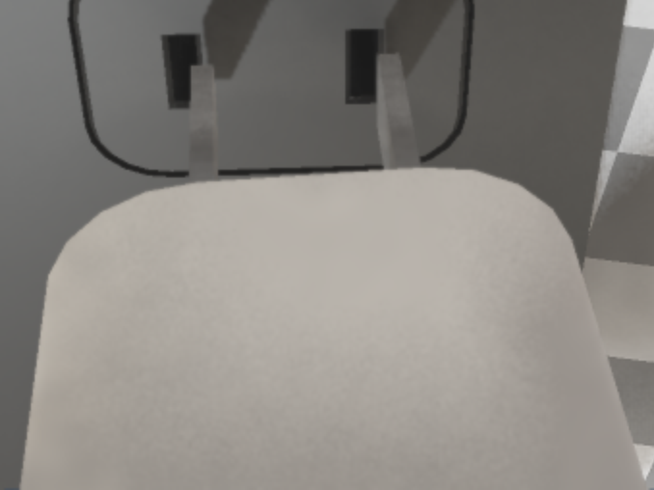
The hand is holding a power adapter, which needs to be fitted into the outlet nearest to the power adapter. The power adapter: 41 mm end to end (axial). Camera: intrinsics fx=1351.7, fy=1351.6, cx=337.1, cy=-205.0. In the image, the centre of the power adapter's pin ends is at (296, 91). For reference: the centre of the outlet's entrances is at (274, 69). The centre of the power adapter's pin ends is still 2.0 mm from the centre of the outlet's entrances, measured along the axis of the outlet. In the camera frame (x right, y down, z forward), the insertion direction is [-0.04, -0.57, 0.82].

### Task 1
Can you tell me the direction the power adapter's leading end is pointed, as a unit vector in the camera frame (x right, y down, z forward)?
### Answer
[-0.08, -0.48, 0.87]
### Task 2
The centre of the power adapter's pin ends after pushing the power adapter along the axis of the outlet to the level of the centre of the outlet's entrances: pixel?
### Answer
(296, 69)
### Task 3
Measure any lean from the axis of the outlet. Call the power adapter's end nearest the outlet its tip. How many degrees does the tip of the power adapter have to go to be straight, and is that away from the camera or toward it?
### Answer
6°, toward the camera
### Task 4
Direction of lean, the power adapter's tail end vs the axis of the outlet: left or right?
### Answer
right
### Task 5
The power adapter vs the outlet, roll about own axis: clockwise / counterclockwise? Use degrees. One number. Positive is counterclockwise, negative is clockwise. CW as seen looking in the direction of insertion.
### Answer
0
